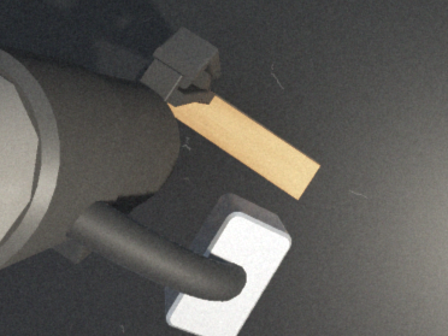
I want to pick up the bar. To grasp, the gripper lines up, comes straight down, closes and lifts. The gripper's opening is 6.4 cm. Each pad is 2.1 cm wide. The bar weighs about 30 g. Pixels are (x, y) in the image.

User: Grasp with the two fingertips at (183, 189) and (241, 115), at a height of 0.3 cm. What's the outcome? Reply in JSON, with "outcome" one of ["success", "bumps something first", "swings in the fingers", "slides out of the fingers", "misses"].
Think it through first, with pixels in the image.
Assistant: Way in: a finger hits the bar at (226, 105).
Answer: {"outcome": "bumps something first"}
